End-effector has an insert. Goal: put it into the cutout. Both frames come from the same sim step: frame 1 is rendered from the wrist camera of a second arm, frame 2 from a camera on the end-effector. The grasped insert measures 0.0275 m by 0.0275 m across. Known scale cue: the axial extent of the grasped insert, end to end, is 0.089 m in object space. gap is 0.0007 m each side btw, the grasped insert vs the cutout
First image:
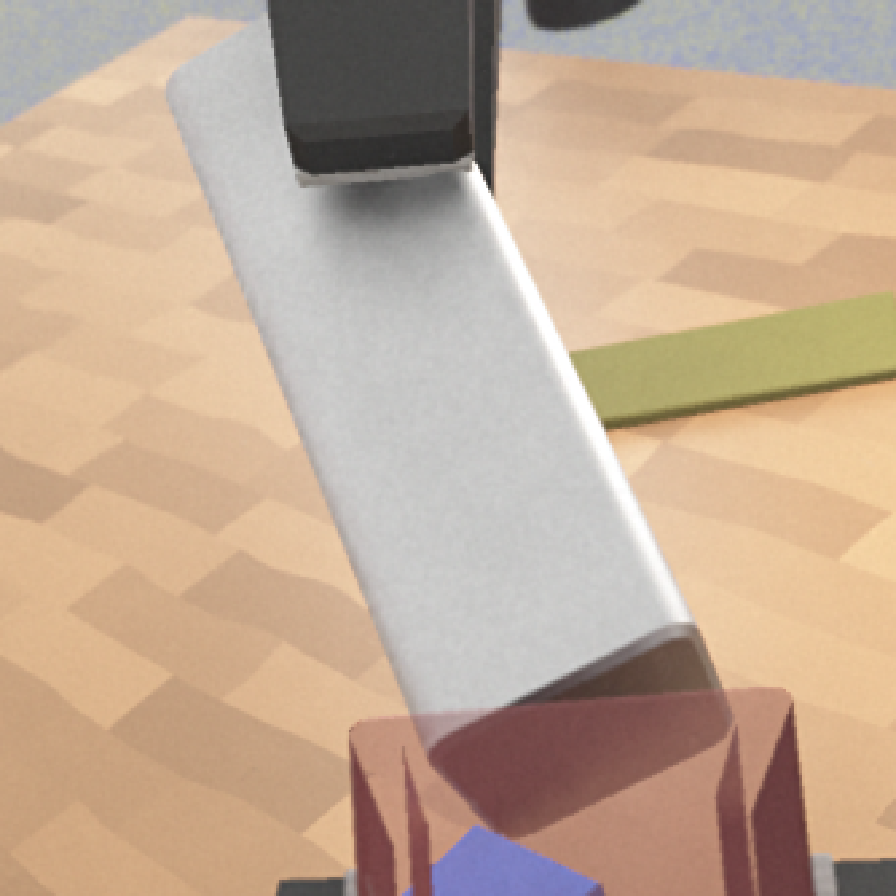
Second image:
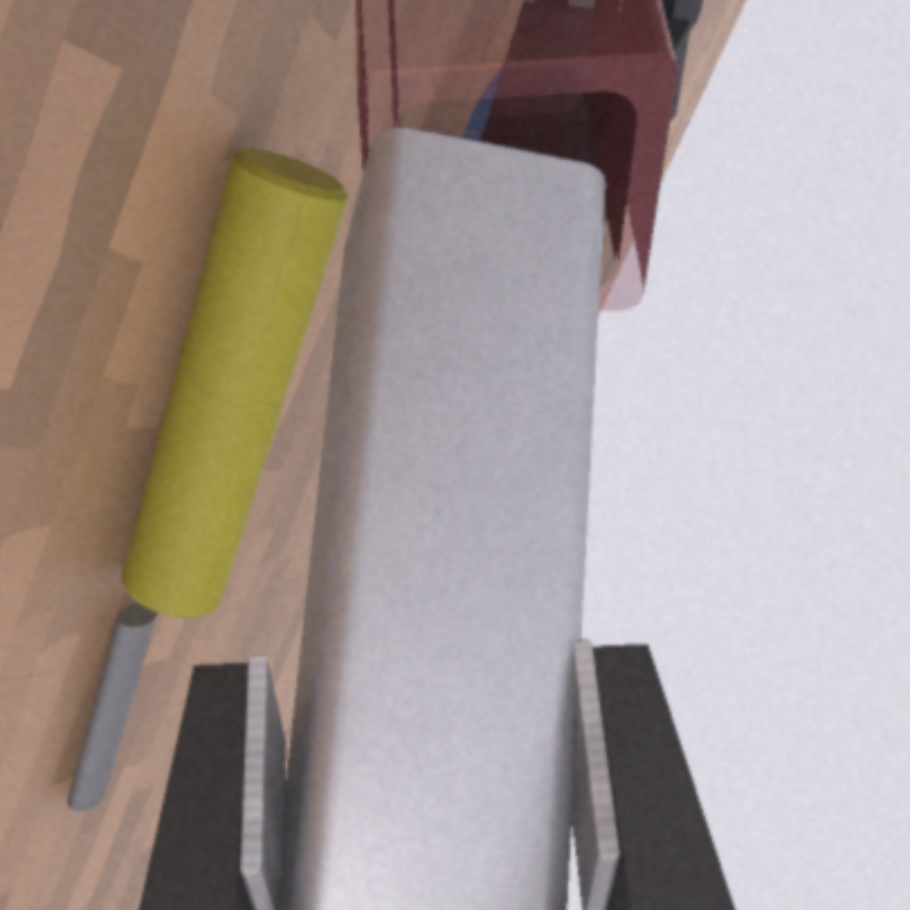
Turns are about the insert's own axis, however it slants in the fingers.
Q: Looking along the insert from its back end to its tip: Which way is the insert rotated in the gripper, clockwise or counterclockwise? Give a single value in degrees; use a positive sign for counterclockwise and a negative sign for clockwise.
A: -13
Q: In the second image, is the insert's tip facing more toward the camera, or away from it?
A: Away
